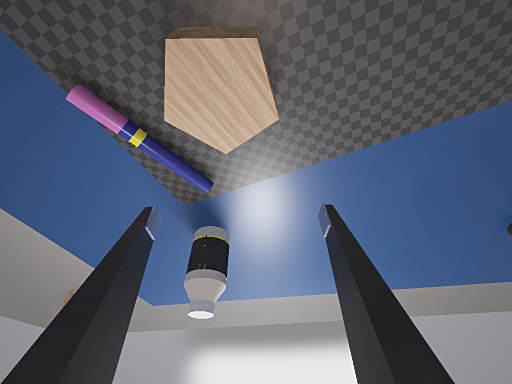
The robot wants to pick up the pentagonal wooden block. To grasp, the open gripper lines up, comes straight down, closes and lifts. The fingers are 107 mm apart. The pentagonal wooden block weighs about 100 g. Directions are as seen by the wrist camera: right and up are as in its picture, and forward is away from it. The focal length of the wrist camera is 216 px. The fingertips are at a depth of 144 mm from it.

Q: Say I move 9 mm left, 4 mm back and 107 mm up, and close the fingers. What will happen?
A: It's held firmly, and lifts cleanly.

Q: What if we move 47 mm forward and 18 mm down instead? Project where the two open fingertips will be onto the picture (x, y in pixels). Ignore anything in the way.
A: [183, 227] and [304, 225]

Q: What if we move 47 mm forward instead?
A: [183, 206] and [304, 205]

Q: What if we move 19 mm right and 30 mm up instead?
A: [188, 166] and [348, 164]

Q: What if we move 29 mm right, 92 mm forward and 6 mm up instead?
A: [223, 198] and [320, 197]
